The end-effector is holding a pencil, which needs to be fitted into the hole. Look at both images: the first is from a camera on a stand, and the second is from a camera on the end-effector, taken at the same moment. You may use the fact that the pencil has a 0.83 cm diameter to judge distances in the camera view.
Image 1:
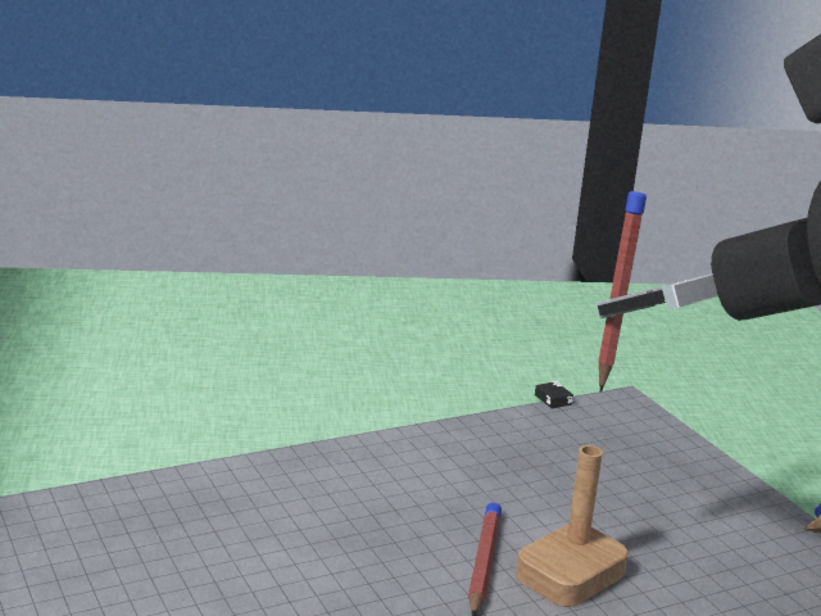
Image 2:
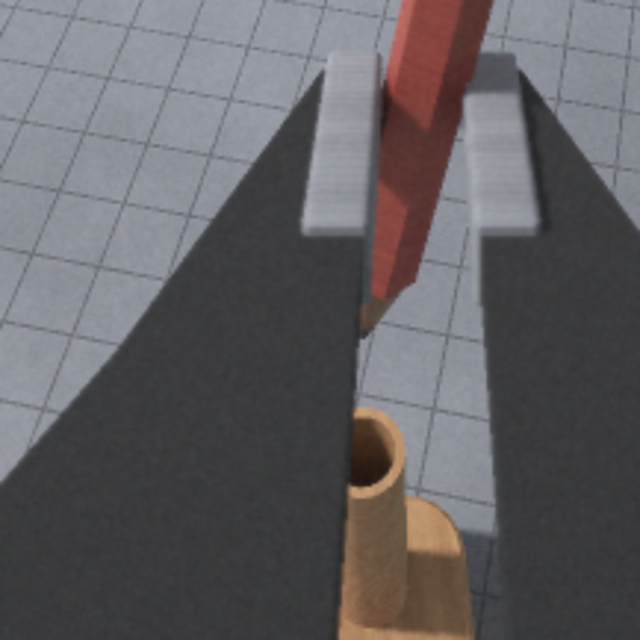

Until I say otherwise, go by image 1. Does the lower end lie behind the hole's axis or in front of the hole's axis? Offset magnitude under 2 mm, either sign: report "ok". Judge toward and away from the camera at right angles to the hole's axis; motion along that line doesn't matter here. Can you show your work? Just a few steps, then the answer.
Image 1: lower end at (600, 392), hole at (591, 451)
Image 2: lower end at (362, 336), hole at (361, 451)
Let g be the gap along the axis, d the offset away from image 1's camera, and s the offset to the right in image 1
s ≈ 0.4 mm
In image 1 it looks 27.9 mm out along the axis: 0.88 g + 0.48 d = 27.9
In image 2 it looks 1.0 mm across the axis (right is positive): 0.82 d + 0.57 s = 1.0
Solving: g = 31.2 mm, d = 0.9 mm
Answer: ok
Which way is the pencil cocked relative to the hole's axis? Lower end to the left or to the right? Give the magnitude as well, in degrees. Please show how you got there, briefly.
Lower end at (600, 392)
50 mm back along its center line: (619, 289)
If it were straight, that would be at (615, 293)
The difference has a component of 4.2 px to the right
At about 2.21 px/mm, that's 4.2 / 2.21 = 1.9 mm
Its top leans asin(1.9 / 50) = 2° that way, so its lower end points to the left
Answer: 2° left
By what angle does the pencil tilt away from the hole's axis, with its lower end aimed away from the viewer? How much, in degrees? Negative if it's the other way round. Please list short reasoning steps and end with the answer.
If it were straight, the pencil would be seen about 64° from end-on
It's seen about 75° from end-on
Its top leans 75 - 64 = 11° away from the viewer, so its lower end points toward the viewer
Answer: -11
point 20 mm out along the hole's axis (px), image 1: (596, 414)
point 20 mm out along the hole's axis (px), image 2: (357, 382)
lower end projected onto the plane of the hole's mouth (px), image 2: (369, 449)
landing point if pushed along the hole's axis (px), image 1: (592, 450)
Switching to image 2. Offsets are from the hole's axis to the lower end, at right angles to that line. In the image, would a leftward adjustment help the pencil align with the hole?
Yes
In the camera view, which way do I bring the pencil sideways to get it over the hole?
To the left
